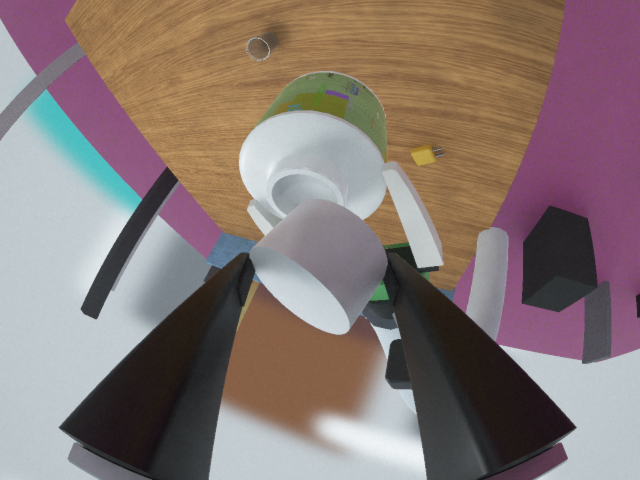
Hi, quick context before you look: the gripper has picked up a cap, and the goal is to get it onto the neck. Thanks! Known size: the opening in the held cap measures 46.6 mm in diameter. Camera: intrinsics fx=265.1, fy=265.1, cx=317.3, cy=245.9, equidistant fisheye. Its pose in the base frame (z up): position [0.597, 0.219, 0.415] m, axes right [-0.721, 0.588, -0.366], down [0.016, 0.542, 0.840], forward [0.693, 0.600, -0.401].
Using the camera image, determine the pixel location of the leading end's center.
(337, 245)

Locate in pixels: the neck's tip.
(304, 200)

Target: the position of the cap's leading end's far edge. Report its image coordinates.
(328, 270)

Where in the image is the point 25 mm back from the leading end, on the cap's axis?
(303, 285)

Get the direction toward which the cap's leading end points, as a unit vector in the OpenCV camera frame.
[0.58, -0.65, 0.49]

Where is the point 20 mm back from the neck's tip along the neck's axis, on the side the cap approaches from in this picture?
(295, 228)

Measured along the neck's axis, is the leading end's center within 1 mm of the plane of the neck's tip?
no

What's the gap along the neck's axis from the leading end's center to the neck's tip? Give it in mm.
31.2 mm

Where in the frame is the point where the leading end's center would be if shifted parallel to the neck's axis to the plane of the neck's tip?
(346, 196)

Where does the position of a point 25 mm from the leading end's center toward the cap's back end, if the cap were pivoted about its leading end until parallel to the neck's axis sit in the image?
(328, 296)

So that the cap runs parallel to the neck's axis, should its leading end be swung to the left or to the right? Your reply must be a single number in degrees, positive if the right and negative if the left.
-25.2

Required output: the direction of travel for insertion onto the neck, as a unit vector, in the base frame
[0.24, 0.00, -0.97]

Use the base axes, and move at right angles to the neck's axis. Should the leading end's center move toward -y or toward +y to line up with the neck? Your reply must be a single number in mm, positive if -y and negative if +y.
7.7

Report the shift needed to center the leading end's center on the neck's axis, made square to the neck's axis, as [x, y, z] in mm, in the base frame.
[21.6, -7.7, 5.3]

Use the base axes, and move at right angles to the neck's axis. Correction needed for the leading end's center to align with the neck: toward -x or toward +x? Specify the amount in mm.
+x, 21.6 mm

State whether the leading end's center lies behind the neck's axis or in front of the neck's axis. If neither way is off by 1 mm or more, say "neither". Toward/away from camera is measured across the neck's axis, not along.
in front

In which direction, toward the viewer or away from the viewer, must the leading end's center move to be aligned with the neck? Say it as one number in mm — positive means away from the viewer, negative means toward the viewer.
10.3

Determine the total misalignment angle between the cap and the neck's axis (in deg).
25.2°
